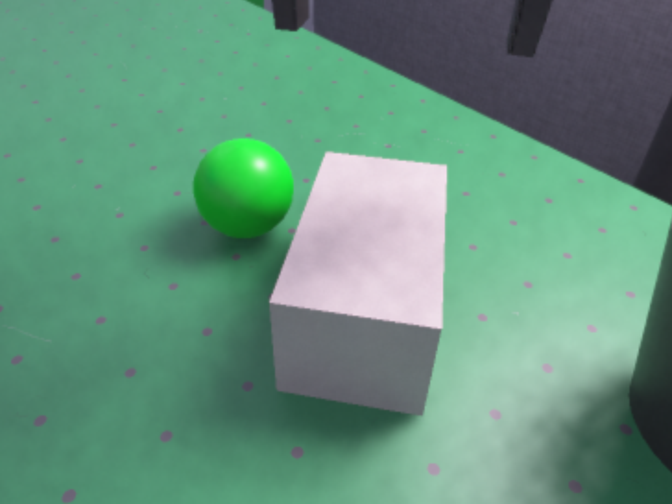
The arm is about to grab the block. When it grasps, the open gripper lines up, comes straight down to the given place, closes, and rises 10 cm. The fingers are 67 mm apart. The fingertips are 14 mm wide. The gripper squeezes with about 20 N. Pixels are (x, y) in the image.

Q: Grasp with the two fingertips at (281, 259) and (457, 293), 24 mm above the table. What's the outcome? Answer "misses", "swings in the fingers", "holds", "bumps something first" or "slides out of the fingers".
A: holds
